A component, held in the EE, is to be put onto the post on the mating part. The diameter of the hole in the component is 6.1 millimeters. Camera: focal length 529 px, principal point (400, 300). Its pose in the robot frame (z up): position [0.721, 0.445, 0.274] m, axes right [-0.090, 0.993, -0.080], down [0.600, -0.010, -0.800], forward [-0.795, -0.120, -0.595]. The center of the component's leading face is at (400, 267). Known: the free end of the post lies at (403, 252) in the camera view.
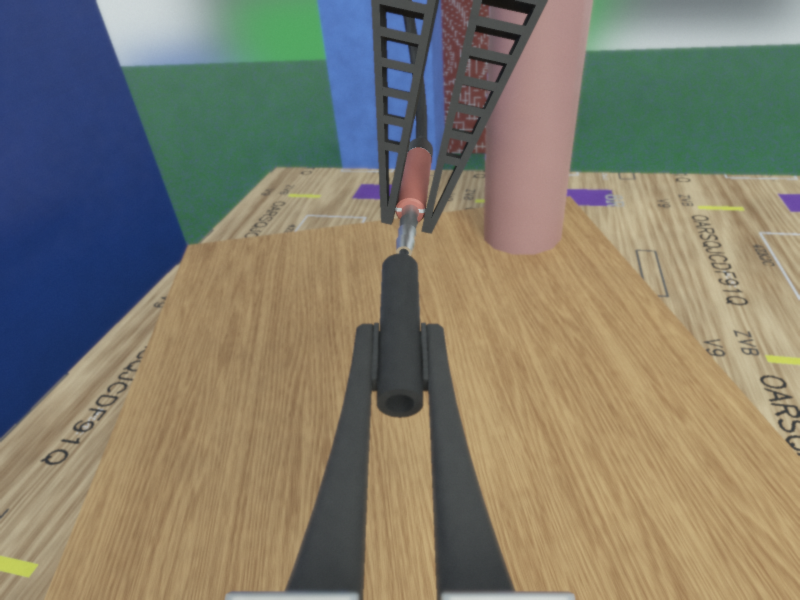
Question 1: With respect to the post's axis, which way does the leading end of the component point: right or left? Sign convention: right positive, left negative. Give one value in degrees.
-5.7

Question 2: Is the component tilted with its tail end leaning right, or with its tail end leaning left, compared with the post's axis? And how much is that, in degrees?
5.7° right

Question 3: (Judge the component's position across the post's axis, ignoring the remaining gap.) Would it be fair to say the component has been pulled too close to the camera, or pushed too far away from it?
pulled

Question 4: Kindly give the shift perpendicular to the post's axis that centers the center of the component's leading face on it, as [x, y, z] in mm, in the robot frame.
[-0.1, 0.1, -1.7]

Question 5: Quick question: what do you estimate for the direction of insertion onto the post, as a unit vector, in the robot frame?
[-1.00, 0.02, 0.07]

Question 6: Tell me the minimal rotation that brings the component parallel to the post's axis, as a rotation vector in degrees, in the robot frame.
[0, -1, -6]
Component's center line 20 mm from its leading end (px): (400, 318)
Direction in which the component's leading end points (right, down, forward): [0.00, -0.67, 0.74]
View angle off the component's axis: 38.5°
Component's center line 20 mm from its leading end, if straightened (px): (391, 317)
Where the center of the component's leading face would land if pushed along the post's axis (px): (403, 247)
